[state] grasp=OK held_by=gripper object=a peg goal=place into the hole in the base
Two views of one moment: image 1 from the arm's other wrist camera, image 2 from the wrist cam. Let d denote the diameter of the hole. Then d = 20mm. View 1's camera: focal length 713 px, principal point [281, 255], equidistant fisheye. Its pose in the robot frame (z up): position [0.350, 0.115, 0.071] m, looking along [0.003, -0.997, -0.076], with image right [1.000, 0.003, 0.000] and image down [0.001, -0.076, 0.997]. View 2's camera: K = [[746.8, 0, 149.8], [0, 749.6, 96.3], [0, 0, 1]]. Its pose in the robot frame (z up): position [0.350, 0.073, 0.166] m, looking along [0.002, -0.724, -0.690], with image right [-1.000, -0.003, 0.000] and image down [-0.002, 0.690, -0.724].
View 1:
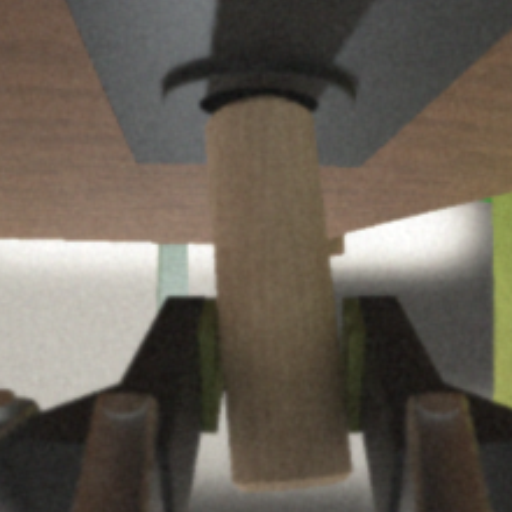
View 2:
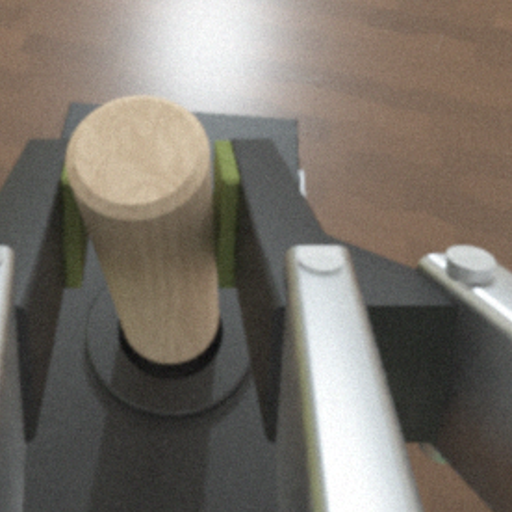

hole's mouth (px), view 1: [258, 105]
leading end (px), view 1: [258, 118]
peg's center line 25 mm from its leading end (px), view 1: [271, 261]
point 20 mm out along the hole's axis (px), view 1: [257, 224]
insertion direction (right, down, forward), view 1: [0.00, -1.00, 0.08]
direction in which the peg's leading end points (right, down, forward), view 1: [-0.09, -0.96, 0.26]
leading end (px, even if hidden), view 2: [170, 316]
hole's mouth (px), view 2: [170, 328]
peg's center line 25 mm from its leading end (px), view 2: [159, 262]
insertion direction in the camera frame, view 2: [0.00, 0.72, 0.69]
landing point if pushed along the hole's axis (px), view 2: [170, 321]
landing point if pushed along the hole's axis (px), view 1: [258, 108]
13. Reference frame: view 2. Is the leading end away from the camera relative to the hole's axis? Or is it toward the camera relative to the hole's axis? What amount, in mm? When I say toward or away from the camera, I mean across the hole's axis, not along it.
away, 2 mm
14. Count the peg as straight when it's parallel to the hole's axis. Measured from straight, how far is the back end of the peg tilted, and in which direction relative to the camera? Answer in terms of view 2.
11°, toward the camera
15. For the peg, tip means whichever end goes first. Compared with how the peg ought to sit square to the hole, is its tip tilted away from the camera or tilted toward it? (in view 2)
Away from the camera
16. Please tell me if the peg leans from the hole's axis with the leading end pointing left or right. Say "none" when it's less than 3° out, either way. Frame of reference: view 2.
right
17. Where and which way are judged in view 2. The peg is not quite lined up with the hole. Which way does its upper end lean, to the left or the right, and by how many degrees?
To the left, 5°
